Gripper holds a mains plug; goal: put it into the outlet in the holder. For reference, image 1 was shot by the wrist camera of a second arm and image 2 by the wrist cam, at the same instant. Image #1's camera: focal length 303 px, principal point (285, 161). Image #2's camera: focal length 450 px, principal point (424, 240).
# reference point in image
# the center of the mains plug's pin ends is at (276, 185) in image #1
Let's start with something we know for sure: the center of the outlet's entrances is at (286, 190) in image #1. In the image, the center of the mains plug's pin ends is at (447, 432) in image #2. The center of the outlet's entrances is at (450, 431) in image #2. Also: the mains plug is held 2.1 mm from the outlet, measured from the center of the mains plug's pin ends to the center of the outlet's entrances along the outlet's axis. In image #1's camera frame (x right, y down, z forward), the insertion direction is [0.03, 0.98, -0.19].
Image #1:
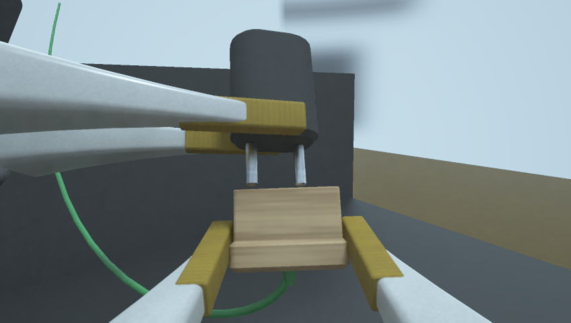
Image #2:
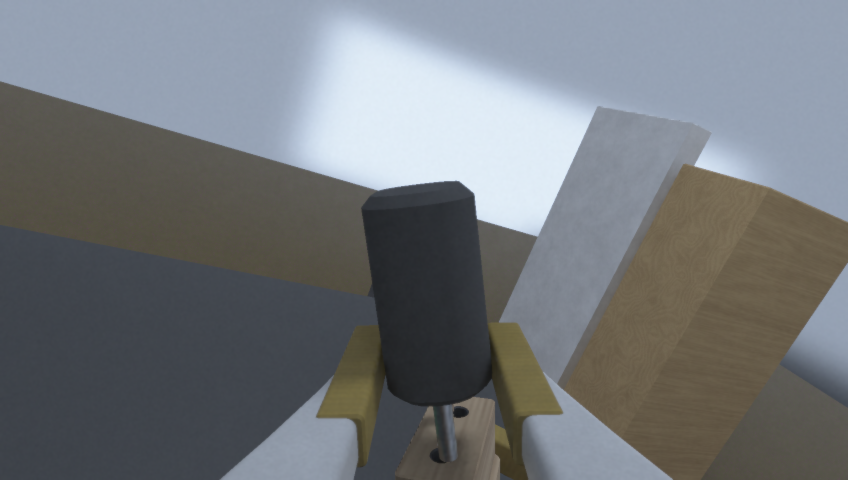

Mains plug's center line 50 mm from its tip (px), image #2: (423, 238)
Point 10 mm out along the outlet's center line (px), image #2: (450, 396)
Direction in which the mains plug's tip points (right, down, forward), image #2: [0.12, 0.98, 0.18]
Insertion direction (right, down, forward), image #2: [0.03, 0.98, 0.19]
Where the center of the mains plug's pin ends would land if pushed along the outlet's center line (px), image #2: (447, 440)
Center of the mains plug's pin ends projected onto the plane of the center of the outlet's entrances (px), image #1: (277, 190)
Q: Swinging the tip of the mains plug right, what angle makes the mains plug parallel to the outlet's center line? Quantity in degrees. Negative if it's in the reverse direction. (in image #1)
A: -1.1
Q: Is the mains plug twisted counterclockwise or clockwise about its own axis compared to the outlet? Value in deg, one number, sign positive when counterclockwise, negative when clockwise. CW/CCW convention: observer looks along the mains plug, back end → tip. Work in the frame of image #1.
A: 15.3
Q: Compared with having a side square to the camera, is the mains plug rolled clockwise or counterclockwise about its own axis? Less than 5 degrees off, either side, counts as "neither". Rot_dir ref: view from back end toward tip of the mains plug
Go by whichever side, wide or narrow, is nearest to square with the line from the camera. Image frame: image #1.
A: Counterclockwise
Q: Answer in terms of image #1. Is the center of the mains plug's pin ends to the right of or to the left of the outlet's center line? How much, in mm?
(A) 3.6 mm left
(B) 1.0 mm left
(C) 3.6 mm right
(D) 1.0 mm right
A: A
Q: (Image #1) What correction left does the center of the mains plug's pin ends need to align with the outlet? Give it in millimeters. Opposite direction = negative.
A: -3.6
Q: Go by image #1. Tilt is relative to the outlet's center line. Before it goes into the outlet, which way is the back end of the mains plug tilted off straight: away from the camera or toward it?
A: The back end is tilted 5.2° away from the camera.
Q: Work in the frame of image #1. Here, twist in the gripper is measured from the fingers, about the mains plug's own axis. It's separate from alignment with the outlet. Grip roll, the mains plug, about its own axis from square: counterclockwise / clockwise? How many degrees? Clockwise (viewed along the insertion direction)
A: 0.0 degrees
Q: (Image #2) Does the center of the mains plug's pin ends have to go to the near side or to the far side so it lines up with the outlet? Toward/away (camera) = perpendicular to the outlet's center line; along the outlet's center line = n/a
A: Far side
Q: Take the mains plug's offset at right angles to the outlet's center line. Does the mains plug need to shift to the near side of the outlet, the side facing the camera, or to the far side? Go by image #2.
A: far
